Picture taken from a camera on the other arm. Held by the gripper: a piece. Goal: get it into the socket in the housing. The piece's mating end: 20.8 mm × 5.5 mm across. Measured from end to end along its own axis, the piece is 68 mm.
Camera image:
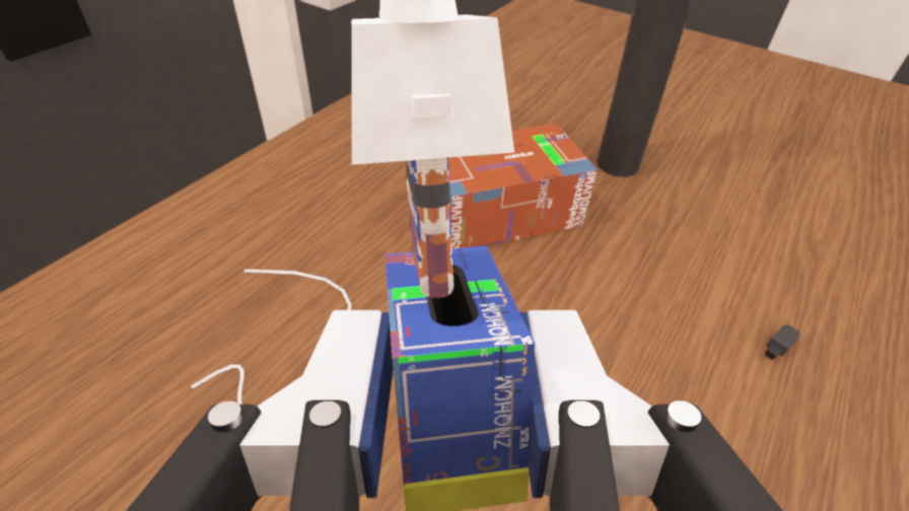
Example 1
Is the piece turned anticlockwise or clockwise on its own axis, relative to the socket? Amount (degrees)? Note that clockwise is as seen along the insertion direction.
1° anticlockwise

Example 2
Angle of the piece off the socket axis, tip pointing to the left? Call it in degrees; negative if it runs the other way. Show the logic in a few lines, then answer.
Tip at (431, 271)
30 mm back along its center line: (421, 101)
If it were straight, that would be at (423, 101)
The difference has a component of 1.9 px to the left
At about 6.34 px/mm, that's 1.9 / 6.34 = 0.3 mm
Its back end leans asin(0.3 / 30) = 1° that way, so its tip points to the right
=> -1

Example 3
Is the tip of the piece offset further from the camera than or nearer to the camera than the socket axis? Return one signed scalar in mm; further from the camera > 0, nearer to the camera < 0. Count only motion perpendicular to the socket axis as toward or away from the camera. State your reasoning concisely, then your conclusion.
Tip at (431, 271), socket at (448, 291)
Gap along the axis ≈ 2.9 mm
Pushed straight in, it lands at (432, 285)
Its miss has a component of 7.2 px further from the camera
Scale that way ≈ 2.61 px/mm
Offset = 7.2 / 2.61 = 2.8 mm
=> 2.8

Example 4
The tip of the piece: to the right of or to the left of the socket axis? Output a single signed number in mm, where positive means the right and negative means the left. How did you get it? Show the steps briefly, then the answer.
Tip at (431, 271), socket at (448, 291)
Gap along the axis ≈ 2.9 mm
Pushed straight in, it lands at (432, 285)
Its miss has a component of 15.8 px to the left
Scale that way ≈ 5.51 px/mm
Offset = 15.8 / 5.51 = 2.9 mm
=> -2.9

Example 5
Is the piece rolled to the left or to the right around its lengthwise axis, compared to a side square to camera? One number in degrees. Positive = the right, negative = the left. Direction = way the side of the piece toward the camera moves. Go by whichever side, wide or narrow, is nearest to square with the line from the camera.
6
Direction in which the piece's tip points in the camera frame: [0.03, 0.90, 0.43]
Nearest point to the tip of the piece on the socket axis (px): (447, 277)
